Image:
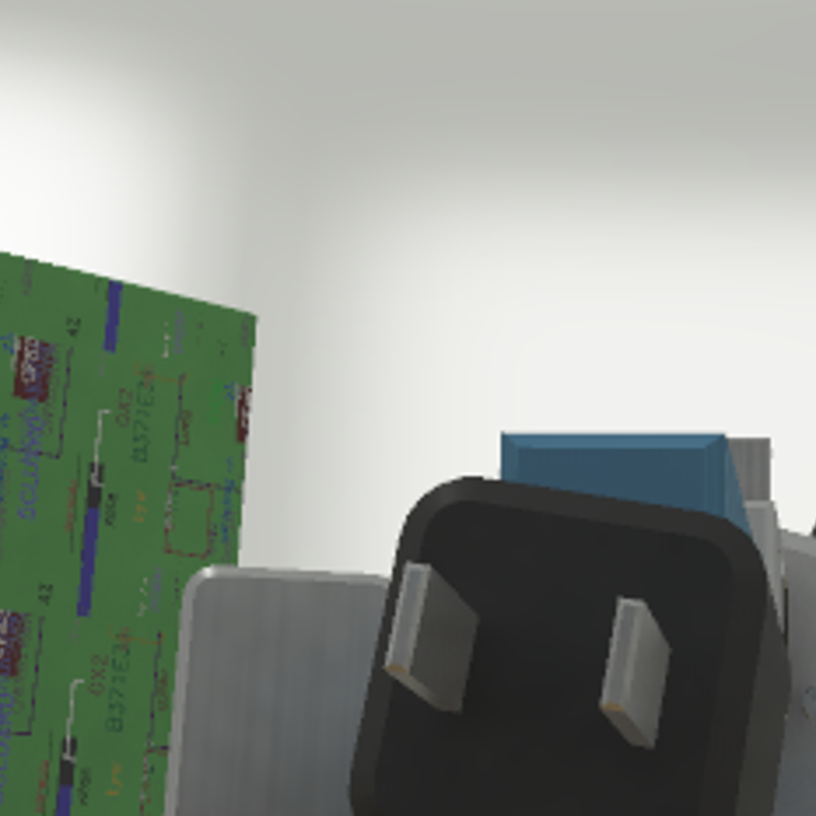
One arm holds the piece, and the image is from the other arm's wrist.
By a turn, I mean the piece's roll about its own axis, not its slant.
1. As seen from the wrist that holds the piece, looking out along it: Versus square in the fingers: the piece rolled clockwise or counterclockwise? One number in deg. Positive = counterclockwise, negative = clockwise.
8
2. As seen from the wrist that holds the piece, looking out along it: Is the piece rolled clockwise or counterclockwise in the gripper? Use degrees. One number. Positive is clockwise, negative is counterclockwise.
-8
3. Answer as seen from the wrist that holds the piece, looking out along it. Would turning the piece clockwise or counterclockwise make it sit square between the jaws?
Clockwise
